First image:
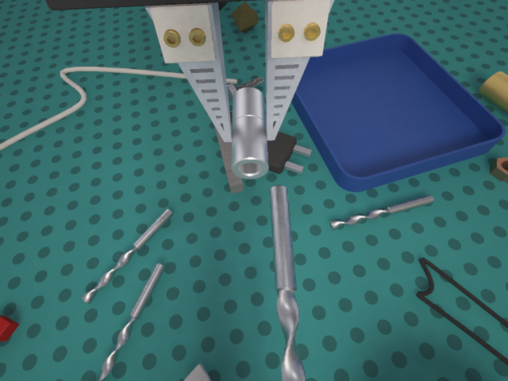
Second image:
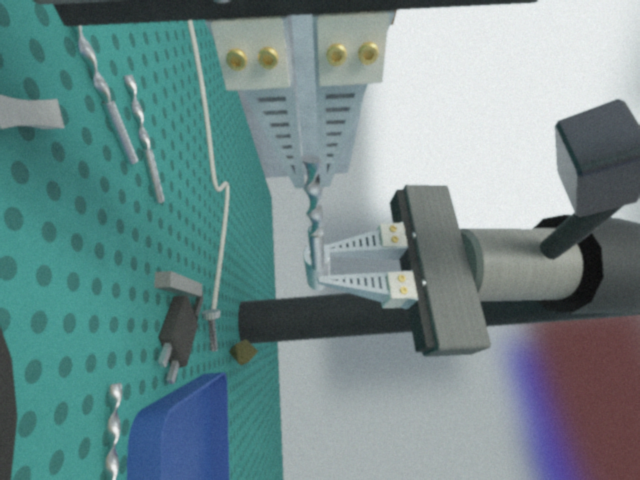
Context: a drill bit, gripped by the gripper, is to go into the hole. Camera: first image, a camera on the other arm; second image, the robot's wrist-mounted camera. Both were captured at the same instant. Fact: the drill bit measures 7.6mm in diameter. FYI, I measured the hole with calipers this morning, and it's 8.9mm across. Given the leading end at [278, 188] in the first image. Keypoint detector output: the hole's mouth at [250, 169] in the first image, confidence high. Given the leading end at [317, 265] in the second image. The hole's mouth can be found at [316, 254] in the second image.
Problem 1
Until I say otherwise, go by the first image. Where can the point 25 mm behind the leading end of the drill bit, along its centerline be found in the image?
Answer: [282, 245]

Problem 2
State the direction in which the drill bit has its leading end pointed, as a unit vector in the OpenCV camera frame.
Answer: [-0.03, -0.86, 0.50]

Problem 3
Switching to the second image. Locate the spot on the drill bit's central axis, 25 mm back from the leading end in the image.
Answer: [316, 246]

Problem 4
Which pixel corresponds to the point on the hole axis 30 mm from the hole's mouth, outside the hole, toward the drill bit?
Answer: [314, 231]

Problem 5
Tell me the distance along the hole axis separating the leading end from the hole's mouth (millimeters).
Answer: 10.6

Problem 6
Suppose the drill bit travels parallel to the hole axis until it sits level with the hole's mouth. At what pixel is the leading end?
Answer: [318, 272]

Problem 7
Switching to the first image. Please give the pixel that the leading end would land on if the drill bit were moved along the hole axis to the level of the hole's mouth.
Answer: [276, 168]

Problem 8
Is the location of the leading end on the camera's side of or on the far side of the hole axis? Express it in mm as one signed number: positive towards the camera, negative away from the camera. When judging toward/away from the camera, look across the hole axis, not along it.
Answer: 0.1

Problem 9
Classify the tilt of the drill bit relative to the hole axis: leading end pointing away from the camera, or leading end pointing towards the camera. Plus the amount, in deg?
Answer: 0°
